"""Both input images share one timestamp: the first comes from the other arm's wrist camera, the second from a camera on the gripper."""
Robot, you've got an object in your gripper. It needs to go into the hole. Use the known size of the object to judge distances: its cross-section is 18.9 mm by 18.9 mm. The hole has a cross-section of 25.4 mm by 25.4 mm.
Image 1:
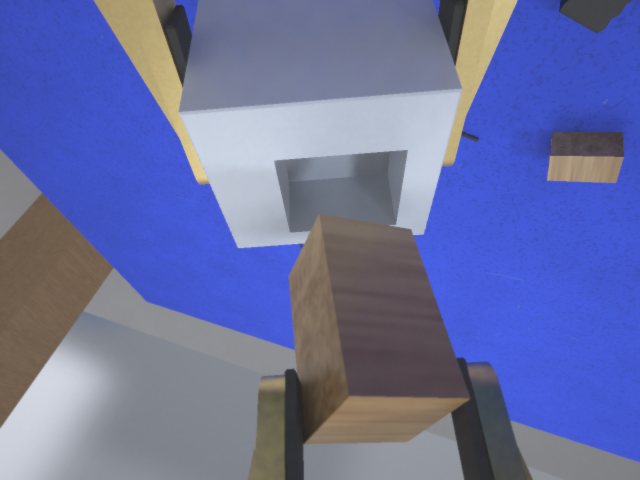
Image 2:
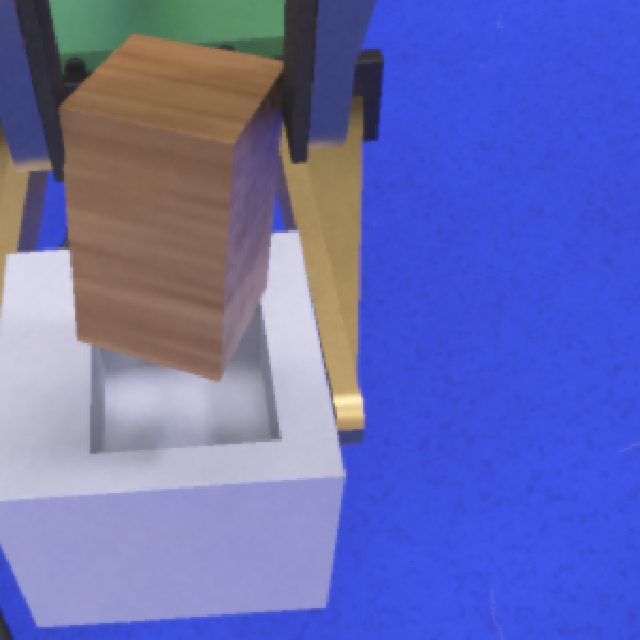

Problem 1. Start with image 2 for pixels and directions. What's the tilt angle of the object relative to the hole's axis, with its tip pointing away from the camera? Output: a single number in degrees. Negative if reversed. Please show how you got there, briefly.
Tip at (174, 314)
30 mm back along its center line: (177, 107)
If it were straight, that would be at (156, 132)
The difference has a component of 26.2 px away from the camera
At about 5.89 px/mm, that's 26.2 / 5.89 = 4.4 mm
Its back end leans asin(4.4 / 30) = 8° that way, so its tip points toward the camera
=> -8
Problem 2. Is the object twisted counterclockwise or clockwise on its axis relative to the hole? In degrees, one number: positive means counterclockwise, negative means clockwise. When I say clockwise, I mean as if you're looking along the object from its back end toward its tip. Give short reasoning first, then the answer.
Across its tip, its midline runs from (108, 296) to (244, 332)
Matched to the hole, that would run from (101, 315) to (247, 312)
So it's rolled about 24° clockwise
=> -24
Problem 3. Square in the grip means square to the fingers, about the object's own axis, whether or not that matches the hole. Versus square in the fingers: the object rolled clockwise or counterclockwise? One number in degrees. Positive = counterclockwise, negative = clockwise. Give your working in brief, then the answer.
Across its tip, its midline runs from (108, 296) to (244, 332)
Square in the fingers, that would run from (101, 315) to (247, 312)
So it's rolled about 24° clockwise
=> -24
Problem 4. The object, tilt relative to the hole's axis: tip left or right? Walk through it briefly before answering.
Tip at (174, 314)
30 mm back along its center line: (177, 107)
If it were straight, that would be at (156, 132)
The difference has a component of 23.9 px right
At about 9.37 px/mm, that's 23.9 / 9.37 = 2.6 mm
Its back end leans asin(2.6 / 30) = 5° that way, so its tip points left
=> Left
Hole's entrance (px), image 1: (341, 196)
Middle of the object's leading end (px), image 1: (347, 253)
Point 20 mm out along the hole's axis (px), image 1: (349, 280)
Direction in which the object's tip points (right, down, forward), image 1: [-0.12, -0.75, 0.65]
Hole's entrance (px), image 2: (180, 369)
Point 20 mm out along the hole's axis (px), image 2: (170, 274)
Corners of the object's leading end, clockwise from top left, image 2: (136, 255), (266, 288), (219, 382), (76, 341)
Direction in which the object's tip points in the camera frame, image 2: [-0.01, 0.77, 0.63]
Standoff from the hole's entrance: 13.5 mm
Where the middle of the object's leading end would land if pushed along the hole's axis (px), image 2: (181, 375)
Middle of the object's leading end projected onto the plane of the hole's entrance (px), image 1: (342, 199)
